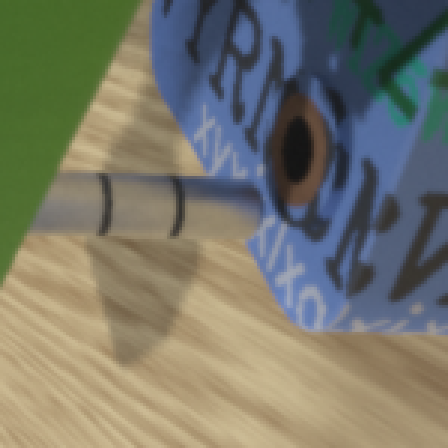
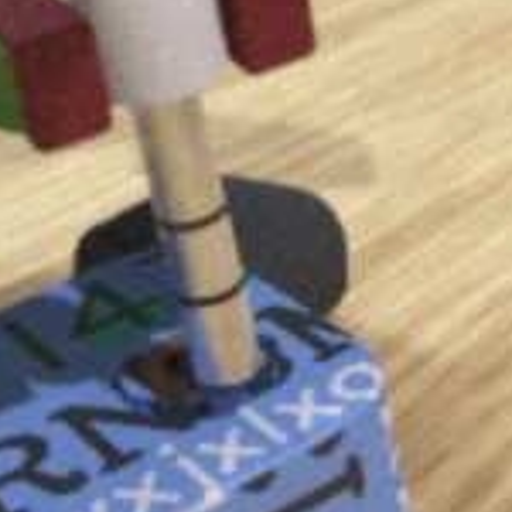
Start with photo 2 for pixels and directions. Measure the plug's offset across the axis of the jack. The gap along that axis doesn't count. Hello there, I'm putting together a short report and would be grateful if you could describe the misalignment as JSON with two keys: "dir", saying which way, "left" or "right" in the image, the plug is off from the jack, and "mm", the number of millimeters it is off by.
{"dir": "right", "mm": 3}

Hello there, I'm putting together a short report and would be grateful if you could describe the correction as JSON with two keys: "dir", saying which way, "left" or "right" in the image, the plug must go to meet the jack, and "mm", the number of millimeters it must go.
{"dir": "left", "mm": 3}

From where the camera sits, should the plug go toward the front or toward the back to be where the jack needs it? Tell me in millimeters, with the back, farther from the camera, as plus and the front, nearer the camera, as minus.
+8 mm

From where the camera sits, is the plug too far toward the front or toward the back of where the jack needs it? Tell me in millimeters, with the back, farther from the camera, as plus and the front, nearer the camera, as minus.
-8 mm
